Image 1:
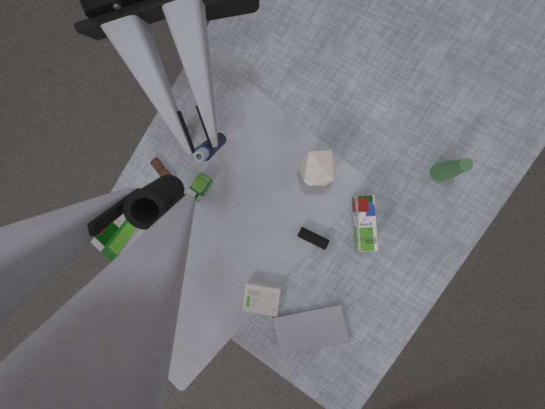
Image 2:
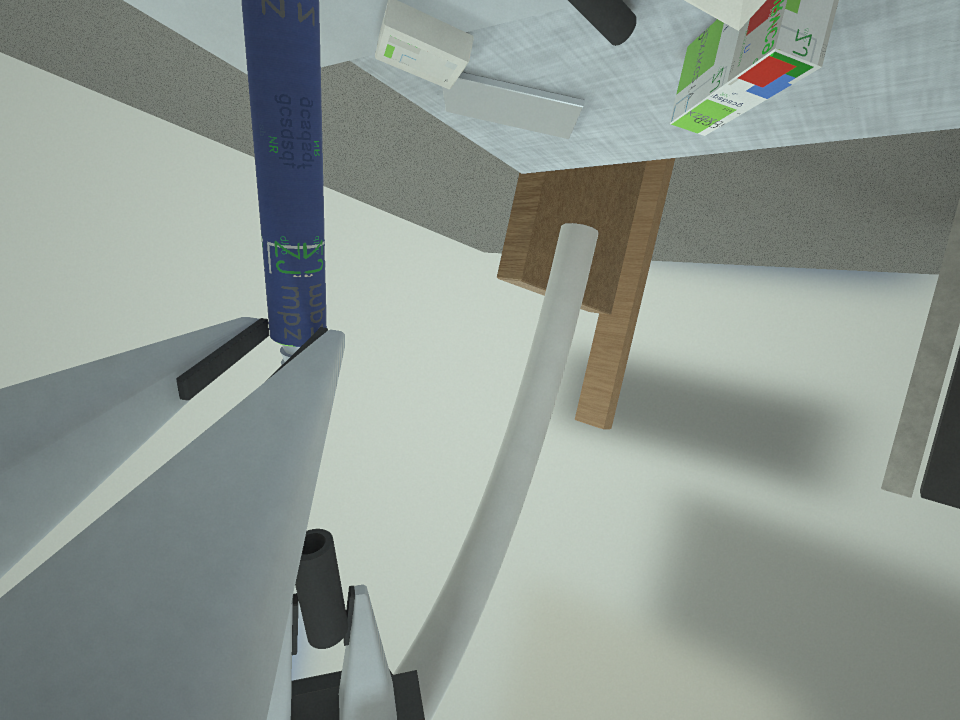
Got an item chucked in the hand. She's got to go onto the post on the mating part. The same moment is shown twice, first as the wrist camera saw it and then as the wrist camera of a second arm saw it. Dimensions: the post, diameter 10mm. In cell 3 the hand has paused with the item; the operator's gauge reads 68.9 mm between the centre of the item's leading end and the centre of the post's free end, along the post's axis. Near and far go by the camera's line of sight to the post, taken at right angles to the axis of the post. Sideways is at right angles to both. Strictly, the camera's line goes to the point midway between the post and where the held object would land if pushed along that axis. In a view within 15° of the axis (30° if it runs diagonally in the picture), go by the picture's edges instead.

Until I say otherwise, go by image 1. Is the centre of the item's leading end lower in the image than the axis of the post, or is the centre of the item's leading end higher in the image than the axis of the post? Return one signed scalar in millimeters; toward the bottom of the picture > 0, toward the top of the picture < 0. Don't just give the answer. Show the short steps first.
Leading end at [169, 188], post at [198, 156]
Gap along the axis ≈ 68.9 mm
Pushed straight on, it lands at [198, 162]
Its miss has a component of 5.5 px toward the bottom of the picture
Scale that way ≈ 1.27 px/mm
Offset = 5.5 / 1.27 = 4.3 mm
Answer: 4.3

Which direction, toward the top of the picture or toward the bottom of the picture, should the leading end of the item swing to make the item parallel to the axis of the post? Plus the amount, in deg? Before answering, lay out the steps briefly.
Leading end at [169, 188]
30 mm back along its center line: [154, 201]
If it were straight, that would be at [147, 209]
The difference has a component of 7.3 px toward the top of the picture
At about 2.15 px/mm, that's 7.3 / 2.15 = 3.4 mm
Its rear end leans asin(3.4 / 30) = 7° that way, so its leading end points toward the bottom of the picture
Answer: Up, 7°

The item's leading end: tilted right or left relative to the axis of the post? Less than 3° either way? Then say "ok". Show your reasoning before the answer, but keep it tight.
Leading end at [169, 188]
30 mm back along its center line: [154, 201]
If it were straight, that would be at [147, 209]
The difference has a component of 8.7 px right
At about 2.3 px/mm, that's 8.7 / 2.3 = 3.8 mm
Its rear end leans asin(3.8 / 30) = 7° that way, so its leading end points left
Answer: Left
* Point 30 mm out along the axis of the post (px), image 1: [188, 165]
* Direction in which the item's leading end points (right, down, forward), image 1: [-0.16, -0.25, 0.95]
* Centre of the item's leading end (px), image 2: [310, 543]
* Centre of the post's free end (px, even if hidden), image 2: [301, 385]
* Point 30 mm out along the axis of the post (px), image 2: [305, 467]
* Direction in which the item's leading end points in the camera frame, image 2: [-0.01, -0.92, -0.38]
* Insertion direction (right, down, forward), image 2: [0.13, -0.88, -0.46]
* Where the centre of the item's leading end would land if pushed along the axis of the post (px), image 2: [301, 377]
